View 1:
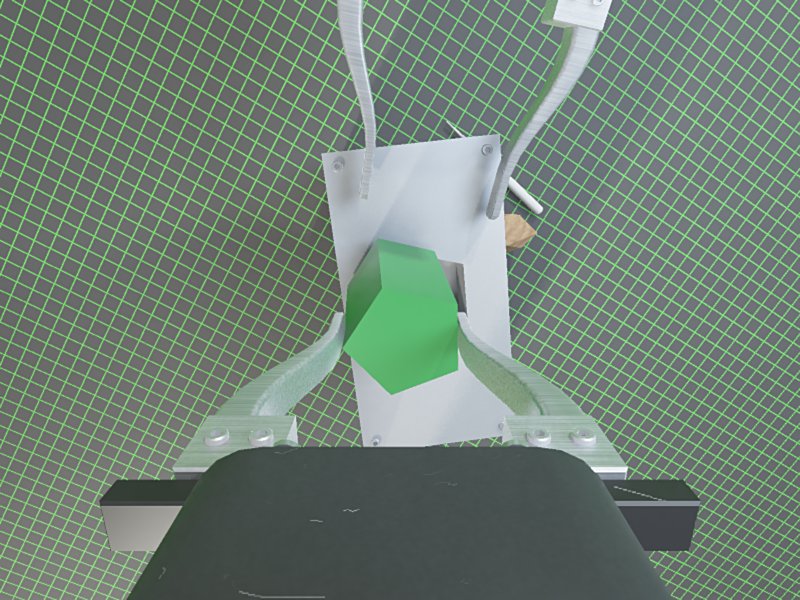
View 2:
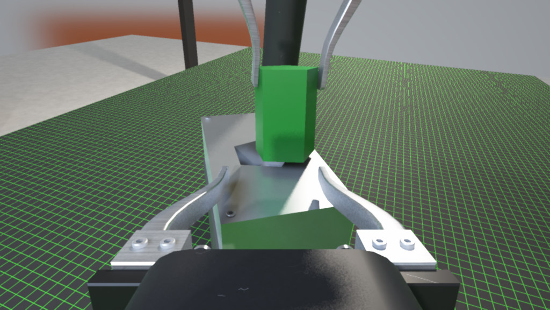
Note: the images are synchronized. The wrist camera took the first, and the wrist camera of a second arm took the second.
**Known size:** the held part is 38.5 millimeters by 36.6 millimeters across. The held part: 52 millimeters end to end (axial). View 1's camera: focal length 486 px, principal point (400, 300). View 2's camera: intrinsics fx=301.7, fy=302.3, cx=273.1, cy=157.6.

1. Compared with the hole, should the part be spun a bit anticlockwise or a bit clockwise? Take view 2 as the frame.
anticlockwise
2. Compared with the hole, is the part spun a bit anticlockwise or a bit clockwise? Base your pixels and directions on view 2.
clockwise
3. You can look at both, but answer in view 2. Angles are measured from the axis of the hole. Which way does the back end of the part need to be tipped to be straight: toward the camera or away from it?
The back end needs to be tipped toward the camera.
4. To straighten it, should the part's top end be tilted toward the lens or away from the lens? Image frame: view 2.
Toward the lens, 9 degrees.
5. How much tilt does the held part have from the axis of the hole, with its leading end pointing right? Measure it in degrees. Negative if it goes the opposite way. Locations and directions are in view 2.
2
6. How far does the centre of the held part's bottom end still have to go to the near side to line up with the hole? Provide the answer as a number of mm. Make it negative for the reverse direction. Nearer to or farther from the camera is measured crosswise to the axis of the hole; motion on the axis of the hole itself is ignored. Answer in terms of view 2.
-5.5
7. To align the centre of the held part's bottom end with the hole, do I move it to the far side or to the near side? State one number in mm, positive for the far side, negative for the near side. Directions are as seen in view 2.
5.5
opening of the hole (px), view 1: (425, 297)
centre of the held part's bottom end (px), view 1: (396, 281)
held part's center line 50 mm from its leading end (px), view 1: (405, 339)
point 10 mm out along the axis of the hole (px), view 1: (428, 303)
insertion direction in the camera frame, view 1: [-0.07, -0.25, 0.97]
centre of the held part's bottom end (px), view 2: (284, 152)
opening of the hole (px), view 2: (263, 152)
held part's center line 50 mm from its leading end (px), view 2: (285, 71)
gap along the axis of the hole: 3.3 mm
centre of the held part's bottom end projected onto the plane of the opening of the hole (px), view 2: (284, 157)
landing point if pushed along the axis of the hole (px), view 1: (395, 279)
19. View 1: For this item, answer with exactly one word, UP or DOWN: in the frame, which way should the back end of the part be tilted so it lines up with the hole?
UP
